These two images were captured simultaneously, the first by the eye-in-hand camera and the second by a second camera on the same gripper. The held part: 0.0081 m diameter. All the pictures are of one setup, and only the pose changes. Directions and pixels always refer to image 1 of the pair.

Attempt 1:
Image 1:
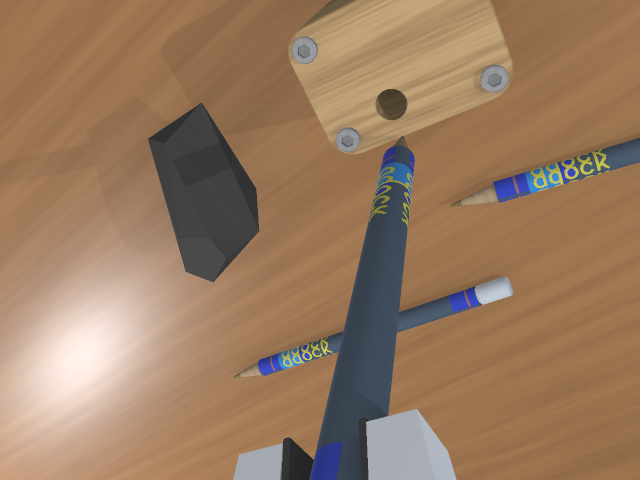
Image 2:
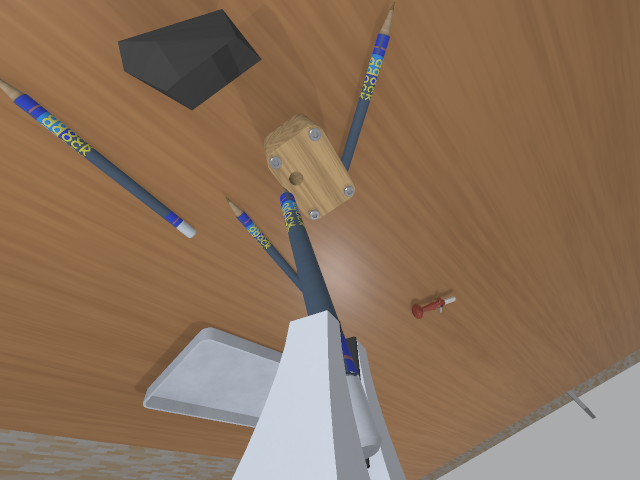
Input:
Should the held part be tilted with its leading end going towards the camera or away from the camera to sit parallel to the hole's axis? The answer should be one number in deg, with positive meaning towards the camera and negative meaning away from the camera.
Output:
0
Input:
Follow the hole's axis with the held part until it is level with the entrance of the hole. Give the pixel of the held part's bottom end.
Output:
[402, 135]
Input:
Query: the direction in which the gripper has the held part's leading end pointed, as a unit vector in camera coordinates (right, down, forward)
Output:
[0.18, -0.49, 0.86]

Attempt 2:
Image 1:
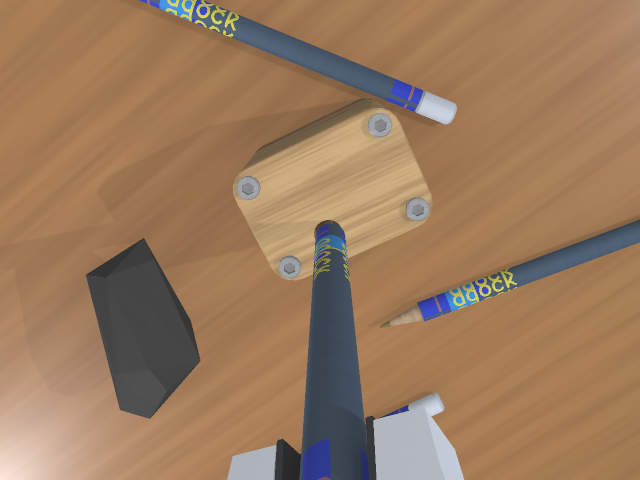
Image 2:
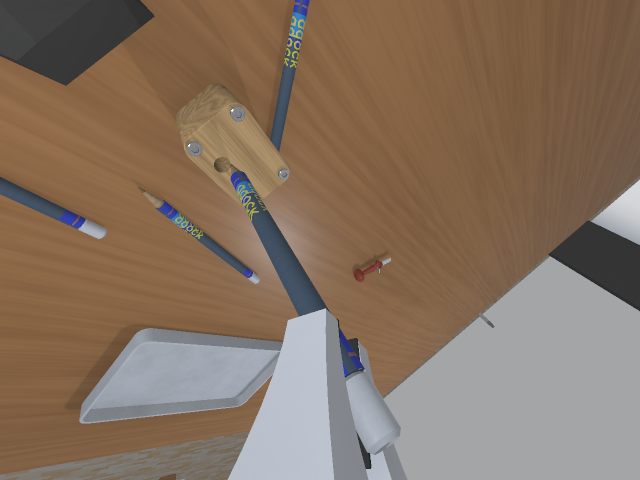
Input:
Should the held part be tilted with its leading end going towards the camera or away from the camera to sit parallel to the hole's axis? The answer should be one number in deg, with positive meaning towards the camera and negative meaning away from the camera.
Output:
0
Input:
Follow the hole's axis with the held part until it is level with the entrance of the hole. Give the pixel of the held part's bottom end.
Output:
[330, 220]
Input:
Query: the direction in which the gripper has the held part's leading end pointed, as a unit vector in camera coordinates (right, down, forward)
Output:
[0.01, -0.29, 0.96]

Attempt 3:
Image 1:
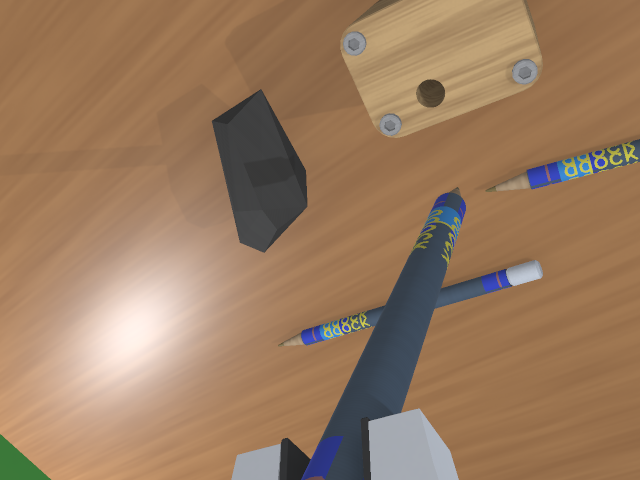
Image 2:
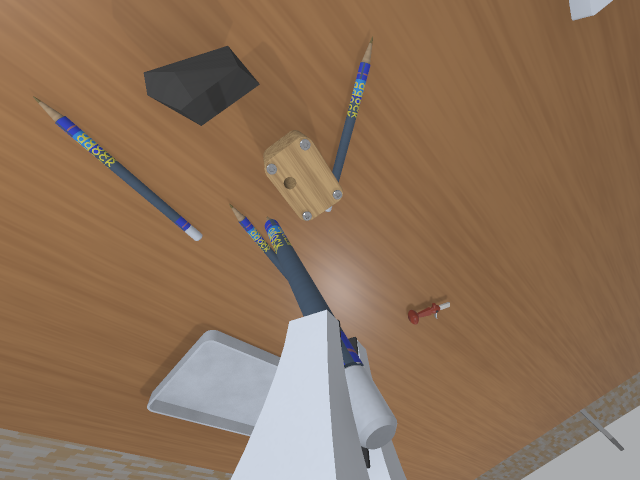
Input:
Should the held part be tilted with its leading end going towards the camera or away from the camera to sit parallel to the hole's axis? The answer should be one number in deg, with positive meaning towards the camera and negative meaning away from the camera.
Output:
7
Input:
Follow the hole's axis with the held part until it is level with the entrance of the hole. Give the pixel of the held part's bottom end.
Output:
[462, 155]
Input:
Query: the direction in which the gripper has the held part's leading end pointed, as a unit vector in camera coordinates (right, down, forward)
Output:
[0.32, -0.36, 0.88]

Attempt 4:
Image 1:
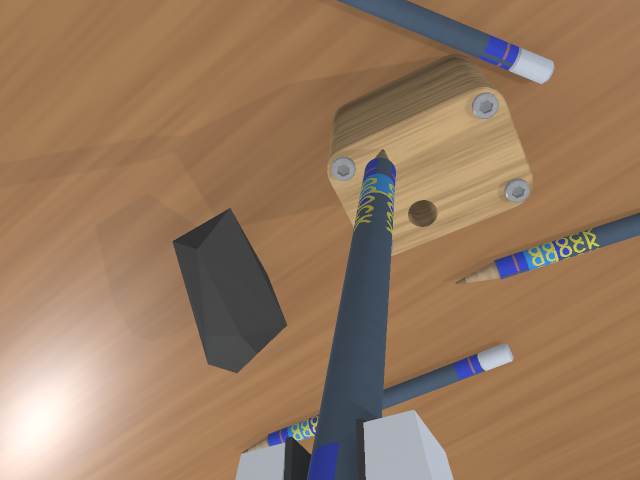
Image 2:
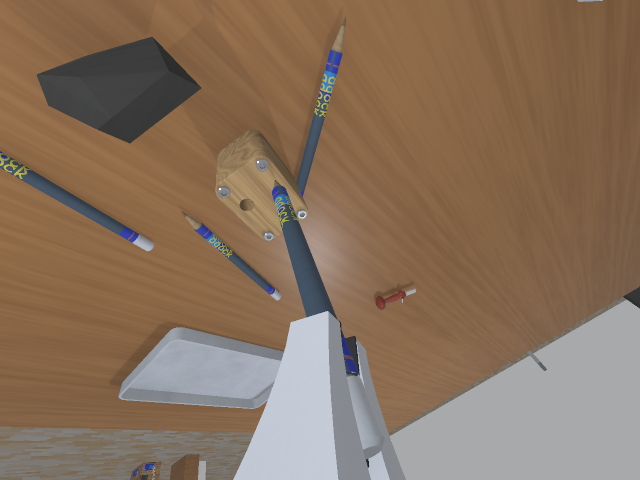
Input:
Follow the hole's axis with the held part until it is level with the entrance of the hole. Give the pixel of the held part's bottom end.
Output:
[382, 149]
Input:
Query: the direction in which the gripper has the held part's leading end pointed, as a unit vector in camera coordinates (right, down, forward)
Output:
[0.13, -0.46, 0.88]

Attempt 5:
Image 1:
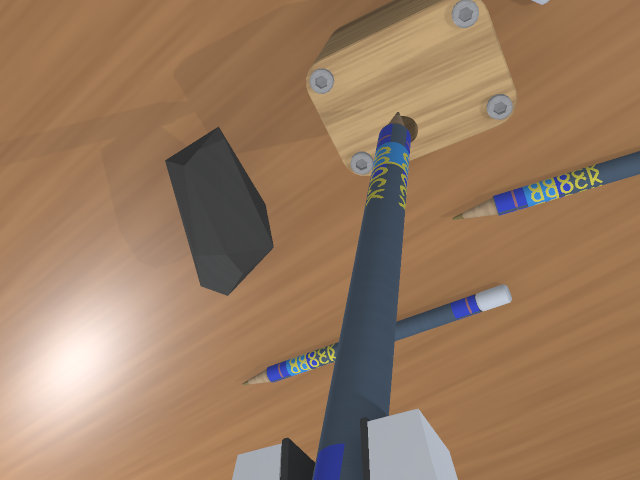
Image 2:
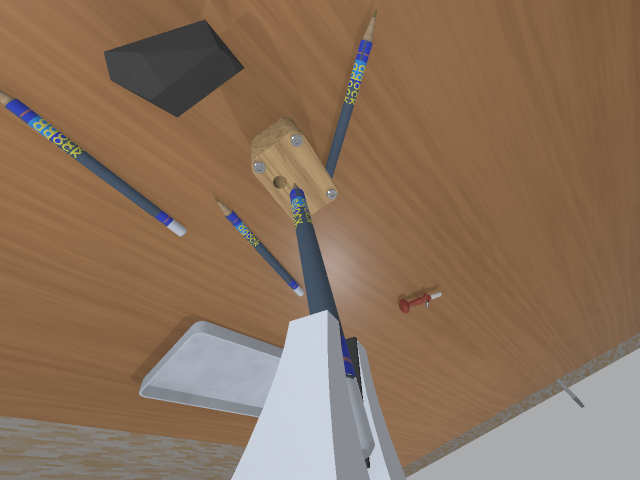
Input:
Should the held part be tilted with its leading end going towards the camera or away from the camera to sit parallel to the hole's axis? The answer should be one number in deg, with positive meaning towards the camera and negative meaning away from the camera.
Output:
-3
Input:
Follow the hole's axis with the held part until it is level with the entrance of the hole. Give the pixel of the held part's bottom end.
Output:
[399, 103]
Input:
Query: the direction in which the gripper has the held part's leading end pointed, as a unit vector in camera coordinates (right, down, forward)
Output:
[0.16, -0.54, 0.83]
